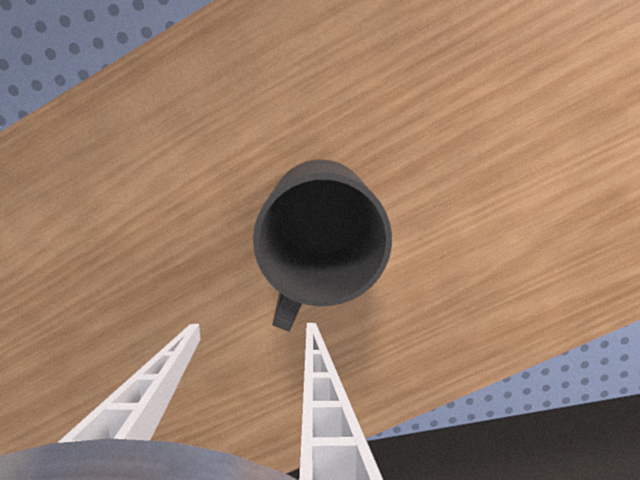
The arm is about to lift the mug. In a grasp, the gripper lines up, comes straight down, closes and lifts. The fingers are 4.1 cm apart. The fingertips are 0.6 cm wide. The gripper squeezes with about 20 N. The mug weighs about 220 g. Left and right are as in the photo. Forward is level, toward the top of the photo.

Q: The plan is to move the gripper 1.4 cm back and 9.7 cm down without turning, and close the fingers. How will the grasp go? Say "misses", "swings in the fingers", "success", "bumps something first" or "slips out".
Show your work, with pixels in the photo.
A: Open fingertips: [244, 273] and [309, 273]
Their height above the table: 7.0 cm
Way in: clear.
The fingers overlap it by 2.2 cm from their tips.
Width at the pads: 1.1 cm
Once gripped, the pads press on it head-on.
Weight: about 220 g
Center of mass: [317, 229], 3.1 cm horizontally from the middle of where it's gripped
The pads can hold that.
Answer: success
